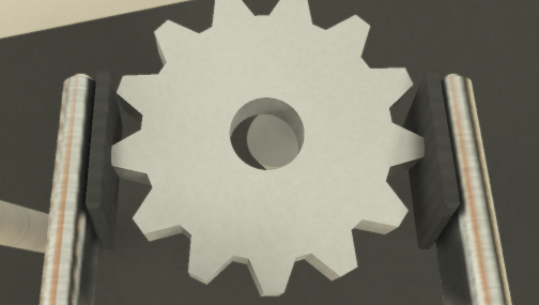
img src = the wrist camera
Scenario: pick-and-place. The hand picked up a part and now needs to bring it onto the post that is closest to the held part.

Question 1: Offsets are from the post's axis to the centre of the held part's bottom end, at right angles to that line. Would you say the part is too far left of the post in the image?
Yes
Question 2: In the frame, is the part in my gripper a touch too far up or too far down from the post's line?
down
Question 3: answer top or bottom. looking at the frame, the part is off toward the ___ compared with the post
bottom
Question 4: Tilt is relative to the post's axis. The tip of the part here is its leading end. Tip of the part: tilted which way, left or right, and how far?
15° to the left
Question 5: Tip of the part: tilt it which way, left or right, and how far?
15° to the right
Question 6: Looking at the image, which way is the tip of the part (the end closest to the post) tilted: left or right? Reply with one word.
left
